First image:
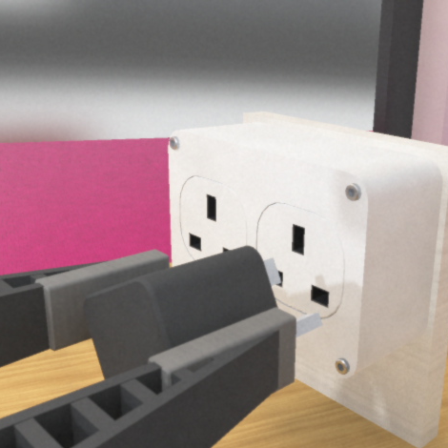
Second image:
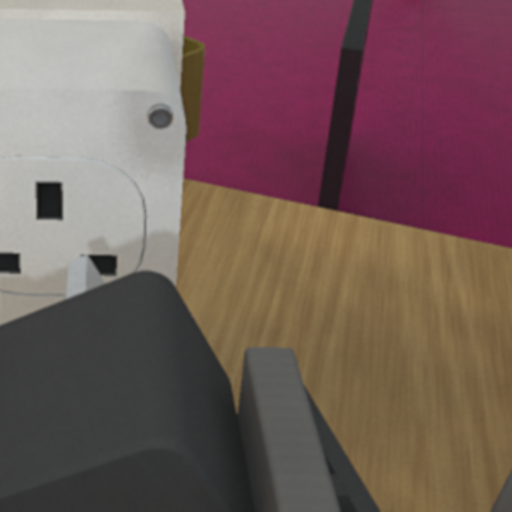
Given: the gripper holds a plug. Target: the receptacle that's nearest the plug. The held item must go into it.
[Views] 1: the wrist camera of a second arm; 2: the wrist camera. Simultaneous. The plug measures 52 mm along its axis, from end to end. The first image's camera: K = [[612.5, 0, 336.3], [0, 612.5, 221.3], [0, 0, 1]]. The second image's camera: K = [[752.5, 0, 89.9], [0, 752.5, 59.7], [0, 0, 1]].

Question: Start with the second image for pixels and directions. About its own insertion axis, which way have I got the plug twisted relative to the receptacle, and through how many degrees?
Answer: Counterclockwise, through 28 degrees.

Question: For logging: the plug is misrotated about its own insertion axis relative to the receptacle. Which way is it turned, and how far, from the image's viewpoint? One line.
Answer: counterclockwise 28 degrees

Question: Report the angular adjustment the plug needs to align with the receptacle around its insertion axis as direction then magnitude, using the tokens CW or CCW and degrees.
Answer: CW 28

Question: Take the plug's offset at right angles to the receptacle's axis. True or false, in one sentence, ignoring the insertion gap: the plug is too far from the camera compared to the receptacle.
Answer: True, it is too far from the camera.

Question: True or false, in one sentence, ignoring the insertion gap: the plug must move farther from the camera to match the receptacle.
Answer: False, it must not move farther from the camera.

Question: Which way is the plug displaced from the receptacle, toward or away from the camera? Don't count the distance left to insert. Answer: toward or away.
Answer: away

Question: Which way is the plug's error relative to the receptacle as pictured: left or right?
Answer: Right

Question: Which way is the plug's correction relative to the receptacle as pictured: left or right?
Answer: Left

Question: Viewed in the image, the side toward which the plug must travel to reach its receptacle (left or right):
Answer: Left
